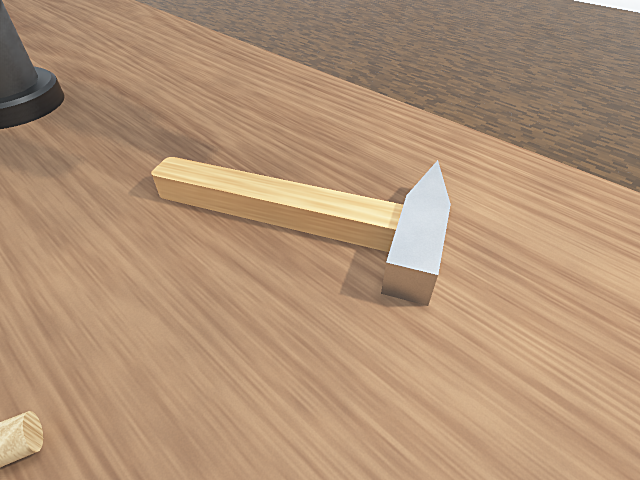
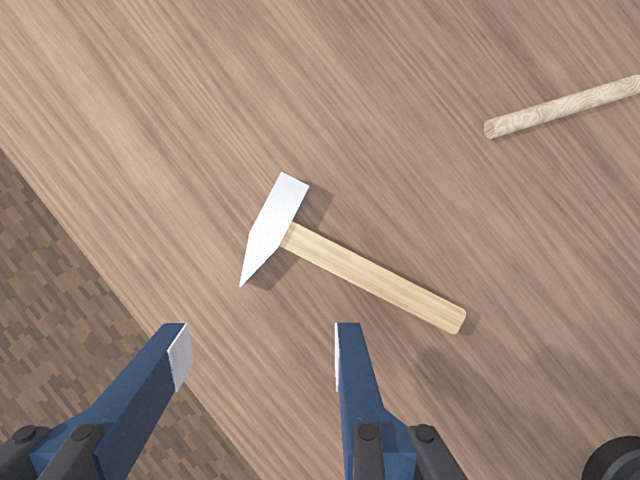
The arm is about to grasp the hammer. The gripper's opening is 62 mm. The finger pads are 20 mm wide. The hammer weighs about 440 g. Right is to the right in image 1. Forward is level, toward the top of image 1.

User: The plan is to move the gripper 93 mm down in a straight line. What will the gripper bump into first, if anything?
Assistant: Nothing
